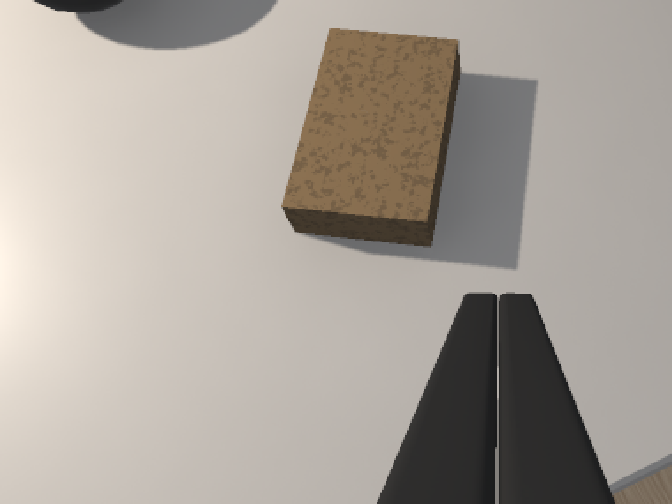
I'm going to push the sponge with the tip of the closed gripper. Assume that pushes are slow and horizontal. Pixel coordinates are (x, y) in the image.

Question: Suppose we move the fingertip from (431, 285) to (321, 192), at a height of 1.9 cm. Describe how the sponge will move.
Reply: It slides, and turns clockwise by about 15° (seen from above).
